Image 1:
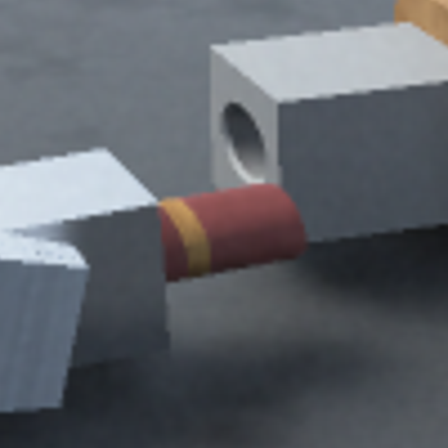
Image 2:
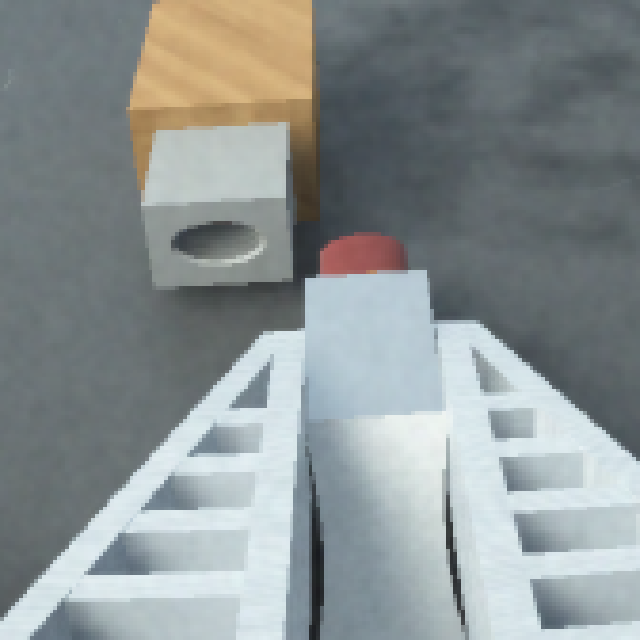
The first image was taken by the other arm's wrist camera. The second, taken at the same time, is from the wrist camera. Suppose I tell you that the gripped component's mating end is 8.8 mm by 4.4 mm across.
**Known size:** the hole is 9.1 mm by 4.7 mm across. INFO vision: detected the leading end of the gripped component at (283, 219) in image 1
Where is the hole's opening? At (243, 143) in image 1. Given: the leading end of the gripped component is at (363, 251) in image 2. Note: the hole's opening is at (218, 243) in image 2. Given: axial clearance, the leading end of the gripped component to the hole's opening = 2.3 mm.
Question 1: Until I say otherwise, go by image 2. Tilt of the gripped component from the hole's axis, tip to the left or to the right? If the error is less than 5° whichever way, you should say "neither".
neither

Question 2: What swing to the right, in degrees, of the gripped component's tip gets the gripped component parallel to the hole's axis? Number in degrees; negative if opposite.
1
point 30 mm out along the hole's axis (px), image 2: (199, 441)
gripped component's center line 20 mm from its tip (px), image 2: (372, 385)

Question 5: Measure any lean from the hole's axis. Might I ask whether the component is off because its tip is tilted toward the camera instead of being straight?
Yes

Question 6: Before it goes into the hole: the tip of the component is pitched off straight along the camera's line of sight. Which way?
Toward the lens
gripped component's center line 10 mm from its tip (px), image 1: (136, 246)
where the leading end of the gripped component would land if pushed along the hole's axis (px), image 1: (317, 214)
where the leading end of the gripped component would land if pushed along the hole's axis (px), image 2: (362, 238)

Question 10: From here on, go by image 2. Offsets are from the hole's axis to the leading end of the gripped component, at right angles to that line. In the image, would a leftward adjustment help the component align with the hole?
Yes

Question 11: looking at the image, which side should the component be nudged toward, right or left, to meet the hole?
left
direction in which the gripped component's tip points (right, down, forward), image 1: [0.96, -0.19, 0.22]

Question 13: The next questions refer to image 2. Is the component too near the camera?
Yes

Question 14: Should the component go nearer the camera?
No

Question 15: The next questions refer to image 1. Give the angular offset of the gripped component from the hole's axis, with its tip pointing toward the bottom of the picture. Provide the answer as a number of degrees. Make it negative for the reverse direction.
-3
